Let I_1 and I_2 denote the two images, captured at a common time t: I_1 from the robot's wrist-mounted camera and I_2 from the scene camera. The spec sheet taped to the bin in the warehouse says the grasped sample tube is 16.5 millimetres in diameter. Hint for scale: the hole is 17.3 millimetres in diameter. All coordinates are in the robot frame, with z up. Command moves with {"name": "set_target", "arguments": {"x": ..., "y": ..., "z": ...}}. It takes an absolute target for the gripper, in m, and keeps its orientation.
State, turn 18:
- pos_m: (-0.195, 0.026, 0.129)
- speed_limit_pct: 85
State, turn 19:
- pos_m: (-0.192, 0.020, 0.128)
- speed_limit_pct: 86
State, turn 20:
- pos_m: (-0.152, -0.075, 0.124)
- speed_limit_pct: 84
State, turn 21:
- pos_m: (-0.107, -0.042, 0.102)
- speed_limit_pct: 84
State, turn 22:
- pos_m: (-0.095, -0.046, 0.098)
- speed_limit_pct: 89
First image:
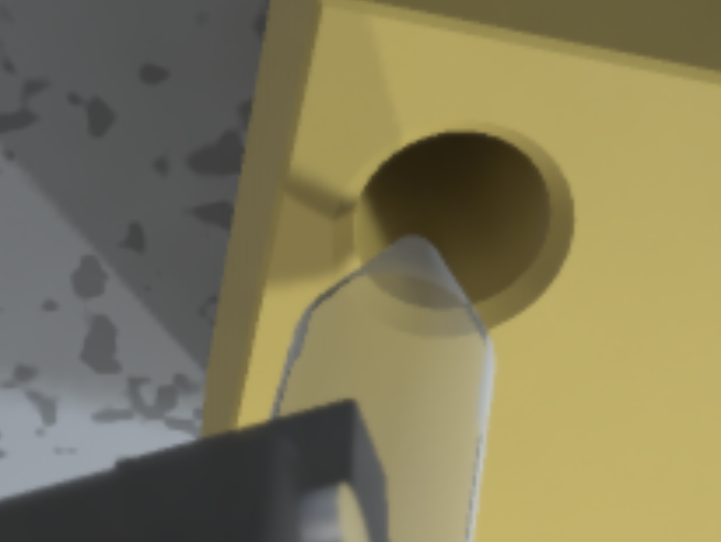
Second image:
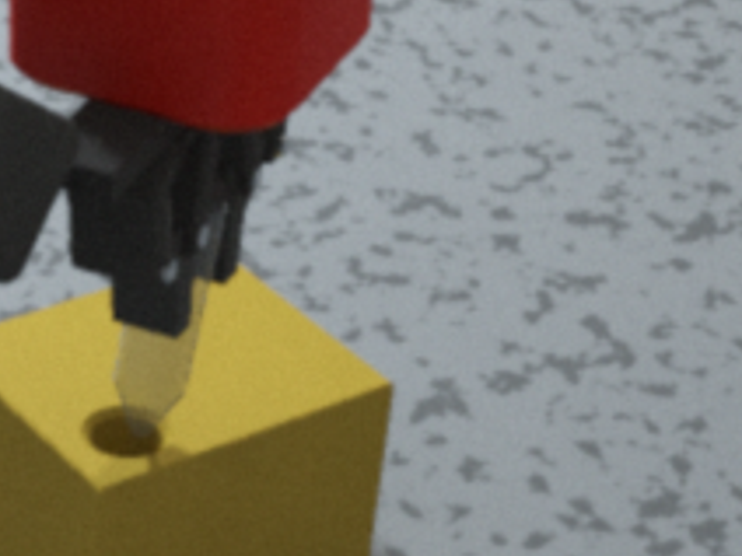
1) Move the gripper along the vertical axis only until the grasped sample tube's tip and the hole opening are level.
{"name": "set_target", "arguments": {"x": -0.095, "y": -0.046, "z": 0.097}}
